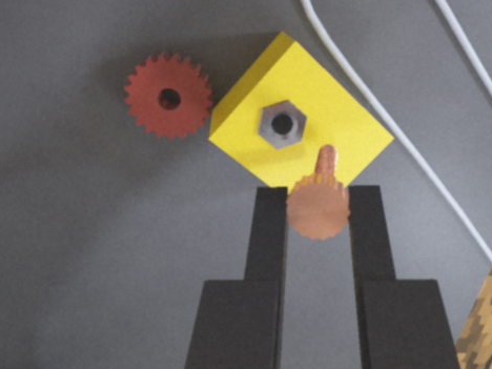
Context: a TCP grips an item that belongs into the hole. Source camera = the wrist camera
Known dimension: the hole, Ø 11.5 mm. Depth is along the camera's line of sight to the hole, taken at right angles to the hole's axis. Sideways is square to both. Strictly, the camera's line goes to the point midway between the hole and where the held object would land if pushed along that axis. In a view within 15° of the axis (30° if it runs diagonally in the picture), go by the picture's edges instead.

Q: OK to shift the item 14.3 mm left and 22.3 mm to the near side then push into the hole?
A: Not yet. Swing the item's tail end 14° right and 9° to the far side, pivoting on its leading end. Then make that move, and slide it straight in.
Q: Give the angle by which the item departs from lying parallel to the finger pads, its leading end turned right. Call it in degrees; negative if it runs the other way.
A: 5
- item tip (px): (328, 152)
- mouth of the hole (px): (282, 125)
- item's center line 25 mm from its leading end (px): (324, 170)
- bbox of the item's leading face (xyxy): [318, 143, 337, 161]
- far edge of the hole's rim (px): (287, 134)
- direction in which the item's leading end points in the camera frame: [0.12, -0.37, 0.92]
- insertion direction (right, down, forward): [-0.16, -0.40, 0.90]
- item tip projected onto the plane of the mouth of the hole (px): (325, 148)
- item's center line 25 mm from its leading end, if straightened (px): (339, 171)
